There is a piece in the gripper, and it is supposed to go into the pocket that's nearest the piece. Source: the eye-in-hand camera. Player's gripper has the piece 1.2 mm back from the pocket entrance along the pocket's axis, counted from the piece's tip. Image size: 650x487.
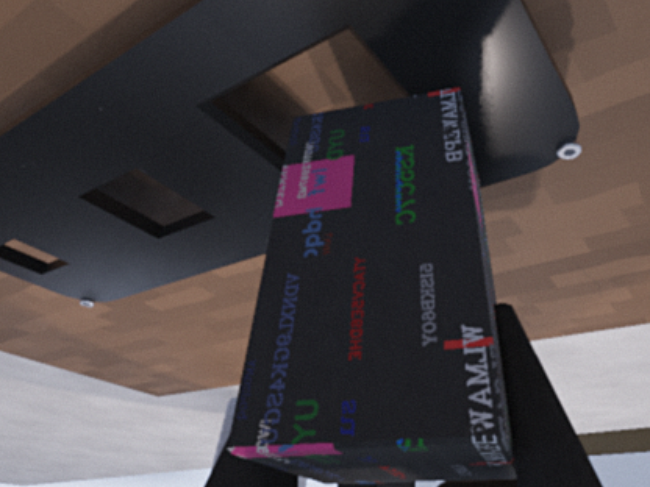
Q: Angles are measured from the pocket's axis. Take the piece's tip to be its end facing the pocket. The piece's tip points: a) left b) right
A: a

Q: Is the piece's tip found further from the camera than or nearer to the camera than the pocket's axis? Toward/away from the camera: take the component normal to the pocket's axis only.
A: further

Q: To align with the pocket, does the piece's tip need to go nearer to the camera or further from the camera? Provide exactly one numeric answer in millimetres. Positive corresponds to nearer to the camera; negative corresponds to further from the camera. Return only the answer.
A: 4.7

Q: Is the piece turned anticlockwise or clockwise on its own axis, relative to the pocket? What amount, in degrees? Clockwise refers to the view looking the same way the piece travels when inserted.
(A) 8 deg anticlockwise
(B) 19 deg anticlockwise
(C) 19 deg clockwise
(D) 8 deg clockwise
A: C

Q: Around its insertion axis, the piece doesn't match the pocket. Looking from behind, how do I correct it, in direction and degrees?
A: Counter-clockwise by 19°

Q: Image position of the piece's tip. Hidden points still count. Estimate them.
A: (394, 153)

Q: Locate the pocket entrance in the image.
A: (330, 129)

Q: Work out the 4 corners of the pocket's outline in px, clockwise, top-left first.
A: (207, 107), (347, 34), (445, 150), (319, 195)

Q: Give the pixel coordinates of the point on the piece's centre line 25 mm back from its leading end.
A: (394, 244)

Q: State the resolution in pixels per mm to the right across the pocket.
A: 4.2

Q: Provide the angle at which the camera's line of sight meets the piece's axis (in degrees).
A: 51

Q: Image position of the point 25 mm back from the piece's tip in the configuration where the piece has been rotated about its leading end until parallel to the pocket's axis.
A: (389, 243)

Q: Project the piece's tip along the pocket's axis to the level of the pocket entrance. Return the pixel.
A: (394, 149)

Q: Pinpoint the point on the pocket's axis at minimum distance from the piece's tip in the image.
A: (329, 133)
